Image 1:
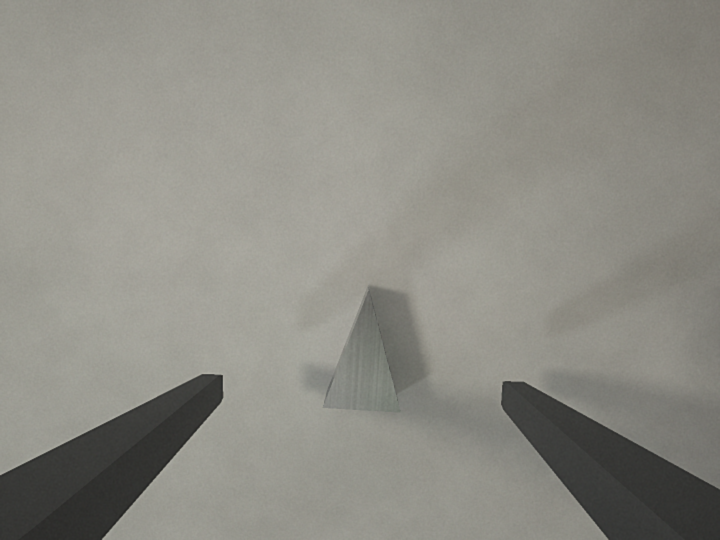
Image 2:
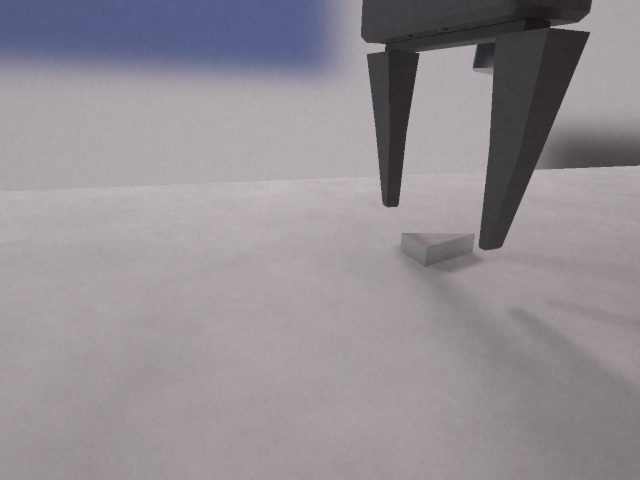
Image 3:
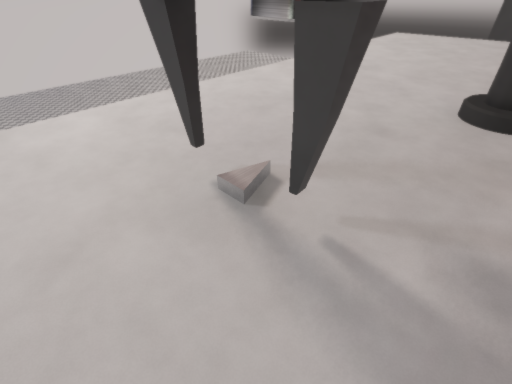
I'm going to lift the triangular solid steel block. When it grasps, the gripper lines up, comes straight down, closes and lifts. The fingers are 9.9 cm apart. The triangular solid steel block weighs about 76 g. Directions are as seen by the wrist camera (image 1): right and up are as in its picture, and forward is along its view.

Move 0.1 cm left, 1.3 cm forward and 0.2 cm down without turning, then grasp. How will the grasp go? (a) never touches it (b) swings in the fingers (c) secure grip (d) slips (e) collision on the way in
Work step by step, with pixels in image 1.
Open fingertips: [237, 377] and [482, 383]
Their height above the table: 0.9 cm
Way in: clear.
The fingers overlap it by 0.4 cm from their tips.
Width at the pads: 2.7 cm
Once gripped, the pads press on it about 20° from head-on.
Weight: about 76 g
Center of mass: [363, 363], 0.6 cm horizontally from the middle of where it's gripped
The pads can hold that.
Answer: c

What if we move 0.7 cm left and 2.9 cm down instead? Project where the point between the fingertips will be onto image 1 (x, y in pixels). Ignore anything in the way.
[340, 470]

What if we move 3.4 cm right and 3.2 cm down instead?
[457, 479]

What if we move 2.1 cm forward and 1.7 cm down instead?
[361, 408]

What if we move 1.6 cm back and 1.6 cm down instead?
[361, 468]

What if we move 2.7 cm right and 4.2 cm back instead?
[502, 486]
